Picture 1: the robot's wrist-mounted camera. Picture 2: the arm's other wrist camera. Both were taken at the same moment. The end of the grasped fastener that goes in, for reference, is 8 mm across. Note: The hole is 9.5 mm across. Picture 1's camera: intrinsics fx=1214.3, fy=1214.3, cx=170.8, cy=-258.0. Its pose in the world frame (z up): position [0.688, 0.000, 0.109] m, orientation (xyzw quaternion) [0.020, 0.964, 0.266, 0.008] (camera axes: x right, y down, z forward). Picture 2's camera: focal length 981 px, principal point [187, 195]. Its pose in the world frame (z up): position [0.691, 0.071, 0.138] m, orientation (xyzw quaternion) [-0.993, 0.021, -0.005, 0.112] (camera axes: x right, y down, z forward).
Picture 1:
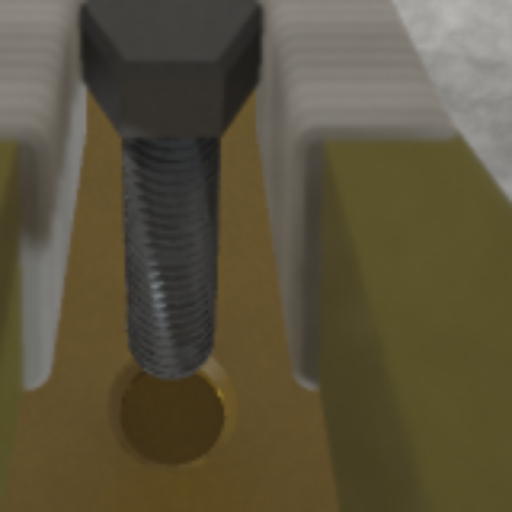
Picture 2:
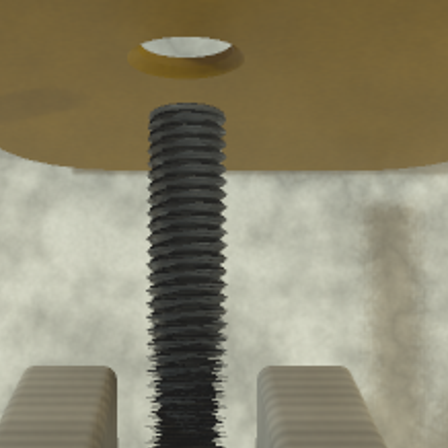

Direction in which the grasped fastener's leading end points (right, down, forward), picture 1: [0.00, 0.86, 0.51]
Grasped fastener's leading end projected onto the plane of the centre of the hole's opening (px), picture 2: [187, 70]
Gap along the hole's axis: 4.6 mm
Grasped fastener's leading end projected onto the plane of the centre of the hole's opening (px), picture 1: [171, 370]
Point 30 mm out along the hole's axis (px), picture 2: [185, 367]
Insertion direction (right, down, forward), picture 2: [0.00, -0.97, 0.22]
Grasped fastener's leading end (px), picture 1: [171, 339]
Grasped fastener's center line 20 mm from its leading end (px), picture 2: [187, 313]
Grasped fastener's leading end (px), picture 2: [187, 114]
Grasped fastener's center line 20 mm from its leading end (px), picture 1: [171, 189]
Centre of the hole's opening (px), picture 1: [172, 404]
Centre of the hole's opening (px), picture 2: [186, 59]
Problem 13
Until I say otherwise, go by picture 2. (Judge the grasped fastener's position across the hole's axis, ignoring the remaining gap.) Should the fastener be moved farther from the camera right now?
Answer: No
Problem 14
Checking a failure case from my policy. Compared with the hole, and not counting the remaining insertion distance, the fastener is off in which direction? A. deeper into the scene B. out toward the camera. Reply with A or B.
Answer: A
